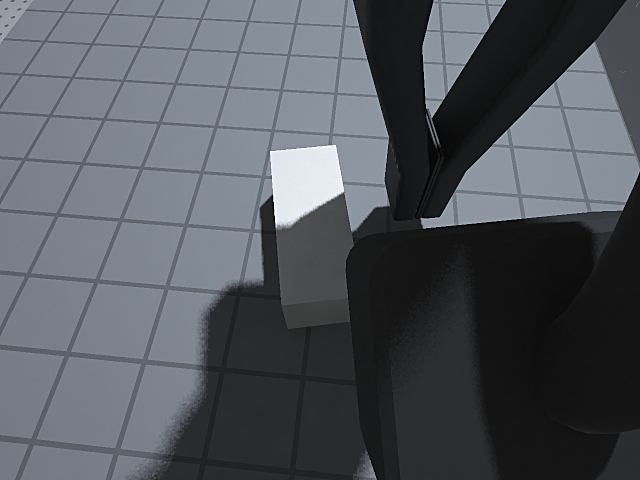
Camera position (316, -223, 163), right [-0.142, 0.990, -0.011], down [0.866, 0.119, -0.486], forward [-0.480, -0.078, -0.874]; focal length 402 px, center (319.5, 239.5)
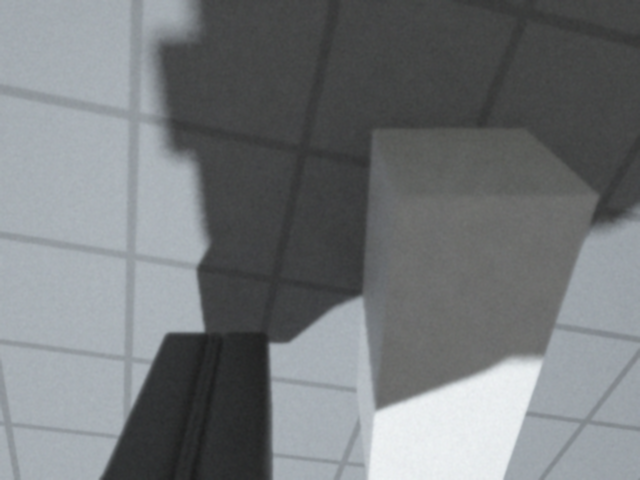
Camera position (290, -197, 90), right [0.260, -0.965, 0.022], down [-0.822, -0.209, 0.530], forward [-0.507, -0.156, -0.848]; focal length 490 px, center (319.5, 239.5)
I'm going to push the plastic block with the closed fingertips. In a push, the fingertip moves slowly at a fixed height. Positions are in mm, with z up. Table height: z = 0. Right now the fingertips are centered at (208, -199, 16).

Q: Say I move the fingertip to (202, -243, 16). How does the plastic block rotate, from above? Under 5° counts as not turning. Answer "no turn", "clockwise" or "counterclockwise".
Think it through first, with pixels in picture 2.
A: The push goes from (220, 373) to (406, 420).
In picture 2, it goes mostly right.
The center of mass is at (441, 320). Projected to the push's height, it's at (442, 325).
The push's line passes below the center of mass.
Pushing right, below the center of mass, turns it counterclockwise.
Answer: counterclockwise

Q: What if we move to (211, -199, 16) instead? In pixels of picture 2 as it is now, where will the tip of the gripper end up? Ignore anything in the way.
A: (222, 366)
